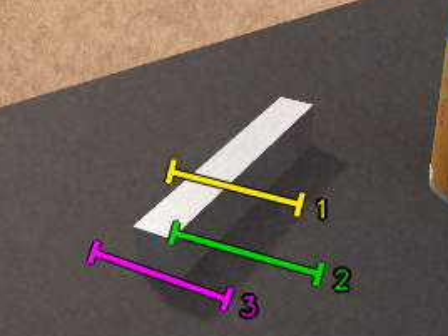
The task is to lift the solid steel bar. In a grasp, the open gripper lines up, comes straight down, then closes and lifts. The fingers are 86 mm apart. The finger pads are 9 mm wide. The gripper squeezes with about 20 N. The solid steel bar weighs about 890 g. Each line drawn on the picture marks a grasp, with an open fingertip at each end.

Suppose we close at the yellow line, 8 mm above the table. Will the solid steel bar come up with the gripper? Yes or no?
Yes
